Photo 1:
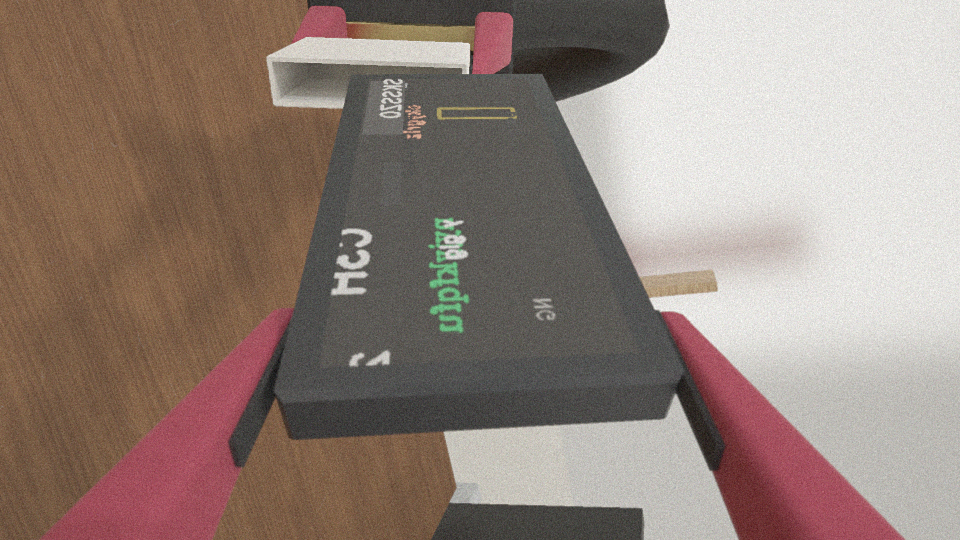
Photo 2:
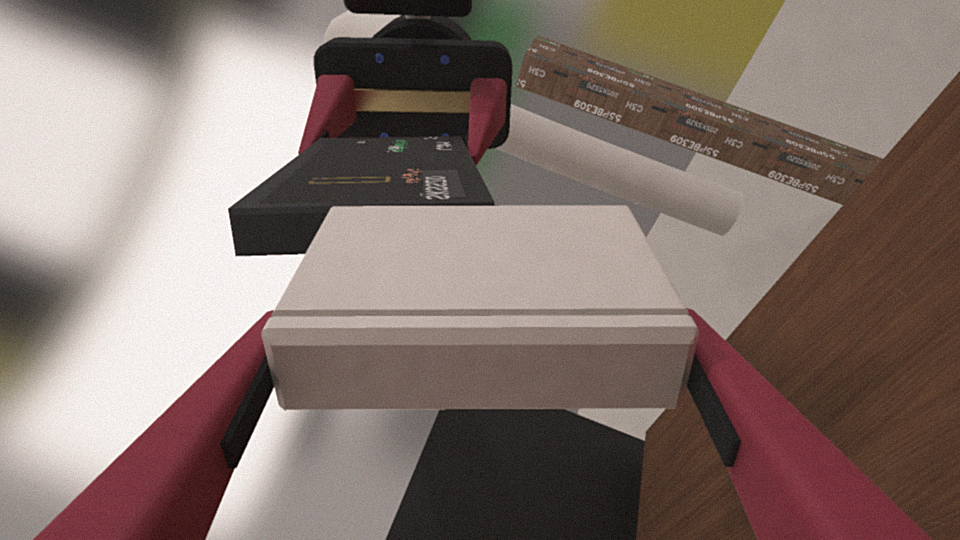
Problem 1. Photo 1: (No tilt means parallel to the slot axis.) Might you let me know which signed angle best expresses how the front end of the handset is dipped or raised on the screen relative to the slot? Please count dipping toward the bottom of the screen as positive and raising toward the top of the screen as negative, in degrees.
-10°

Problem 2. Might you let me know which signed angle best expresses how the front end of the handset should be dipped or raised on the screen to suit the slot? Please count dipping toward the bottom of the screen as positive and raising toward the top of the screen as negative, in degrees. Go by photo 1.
+10°

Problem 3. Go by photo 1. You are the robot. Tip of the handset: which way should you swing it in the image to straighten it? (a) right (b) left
a

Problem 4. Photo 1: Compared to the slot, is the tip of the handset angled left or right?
Left.

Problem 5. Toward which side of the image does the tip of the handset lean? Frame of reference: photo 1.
Left

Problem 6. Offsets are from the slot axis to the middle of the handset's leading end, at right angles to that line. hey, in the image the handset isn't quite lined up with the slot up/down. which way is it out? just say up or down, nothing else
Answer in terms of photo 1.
down

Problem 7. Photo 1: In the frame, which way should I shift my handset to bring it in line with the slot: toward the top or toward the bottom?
top

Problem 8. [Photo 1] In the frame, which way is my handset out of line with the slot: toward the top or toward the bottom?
bottom

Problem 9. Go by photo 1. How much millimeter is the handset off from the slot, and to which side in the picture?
25.1 mm to the right

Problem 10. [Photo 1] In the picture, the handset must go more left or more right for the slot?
More left
